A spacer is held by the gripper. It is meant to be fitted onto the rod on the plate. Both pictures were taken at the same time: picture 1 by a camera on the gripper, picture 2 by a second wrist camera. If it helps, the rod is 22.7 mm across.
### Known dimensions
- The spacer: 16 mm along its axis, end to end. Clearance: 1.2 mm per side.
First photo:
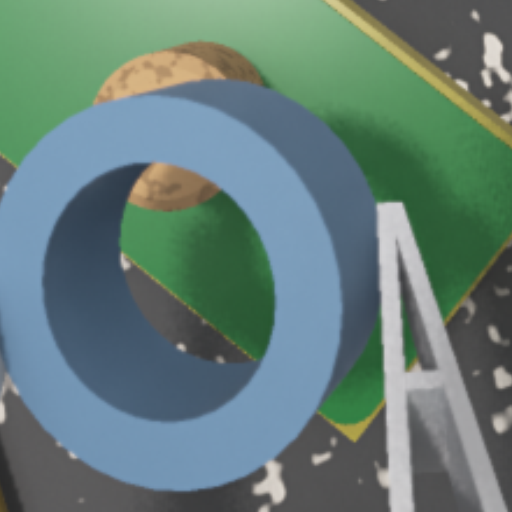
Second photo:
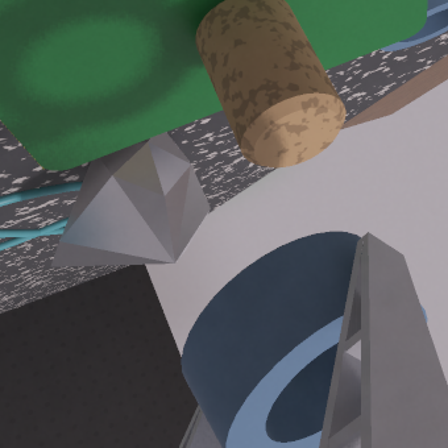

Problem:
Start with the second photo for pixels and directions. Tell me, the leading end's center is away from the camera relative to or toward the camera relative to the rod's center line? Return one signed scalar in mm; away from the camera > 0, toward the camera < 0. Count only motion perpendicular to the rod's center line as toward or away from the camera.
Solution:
0.4

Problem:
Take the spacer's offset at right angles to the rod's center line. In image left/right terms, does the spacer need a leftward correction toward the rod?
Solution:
No

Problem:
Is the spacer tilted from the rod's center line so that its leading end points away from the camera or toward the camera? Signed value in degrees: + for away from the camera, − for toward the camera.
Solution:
10

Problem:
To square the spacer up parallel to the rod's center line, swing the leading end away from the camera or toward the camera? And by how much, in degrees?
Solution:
10° toward
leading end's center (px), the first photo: [221, 249]
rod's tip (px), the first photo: [164, 133]
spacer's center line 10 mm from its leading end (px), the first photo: [182, 274]
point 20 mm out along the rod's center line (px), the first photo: [131, 154]
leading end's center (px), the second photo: [284, 314]
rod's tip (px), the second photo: [298, 138]
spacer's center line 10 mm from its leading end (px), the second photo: [314, 357]
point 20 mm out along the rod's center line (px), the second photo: [337, 219]
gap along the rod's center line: 32.0 mm
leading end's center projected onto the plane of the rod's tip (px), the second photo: [226, 171]
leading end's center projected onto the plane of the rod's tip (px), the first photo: [254, 195]

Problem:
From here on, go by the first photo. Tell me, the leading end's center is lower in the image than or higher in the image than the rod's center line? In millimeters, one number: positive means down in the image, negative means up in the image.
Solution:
8.6
